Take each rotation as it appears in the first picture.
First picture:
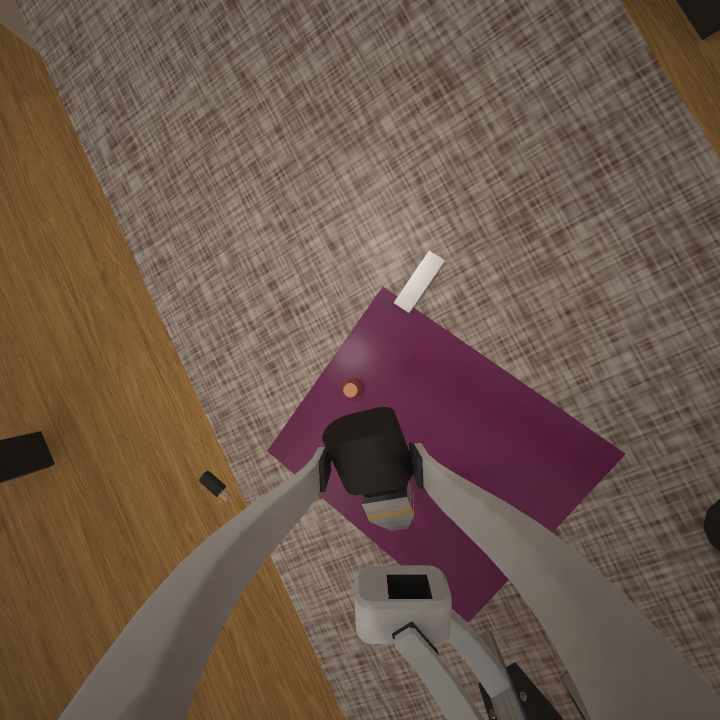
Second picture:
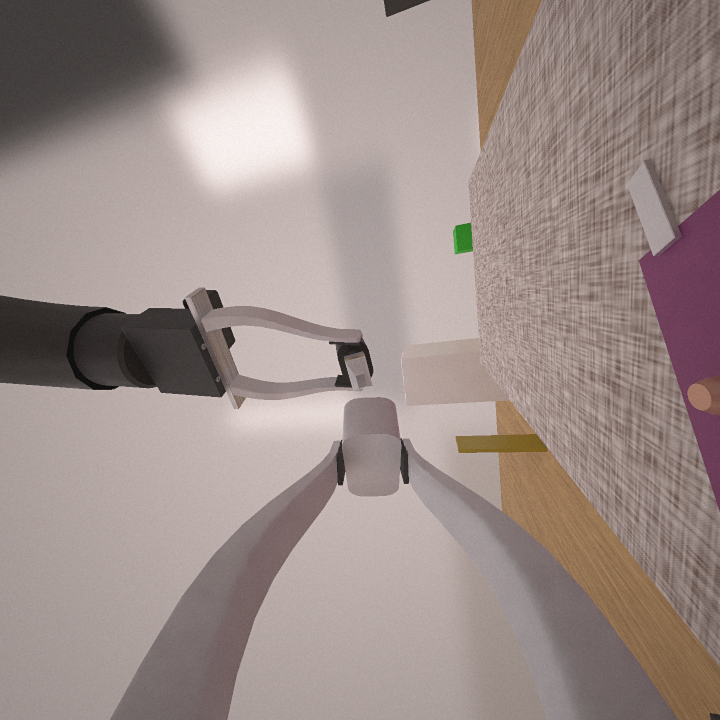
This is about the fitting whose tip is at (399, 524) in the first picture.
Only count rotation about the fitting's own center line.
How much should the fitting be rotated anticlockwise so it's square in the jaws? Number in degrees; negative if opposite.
9
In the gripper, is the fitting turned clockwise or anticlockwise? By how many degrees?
clockwise, 9 degrees
